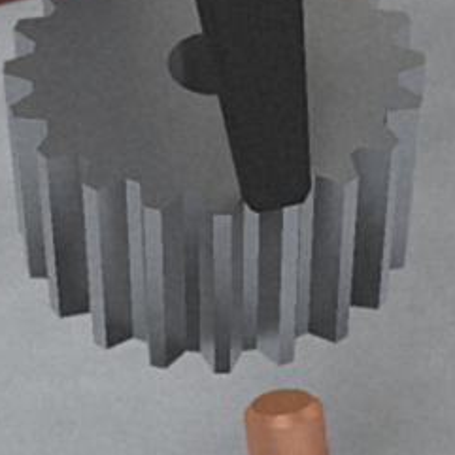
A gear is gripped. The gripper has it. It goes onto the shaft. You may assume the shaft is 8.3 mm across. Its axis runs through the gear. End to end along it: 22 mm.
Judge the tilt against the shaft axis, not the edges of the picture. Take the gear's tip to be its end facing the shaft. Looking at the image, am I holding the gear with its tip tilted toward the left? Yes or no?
Yes
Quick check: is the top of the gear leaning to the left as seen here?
No.
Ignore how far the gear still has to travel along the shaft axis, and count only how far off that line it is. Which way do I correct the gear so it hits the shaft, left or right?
right
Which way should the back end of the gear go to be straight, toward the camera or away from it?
Away from the camera, by 26.5°.
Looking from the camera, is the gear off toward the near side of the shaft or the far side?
Far side
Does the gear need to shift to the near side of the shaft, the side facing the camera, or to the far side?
near
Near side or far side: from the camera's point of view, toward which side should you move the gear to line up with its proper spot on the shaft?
Near side
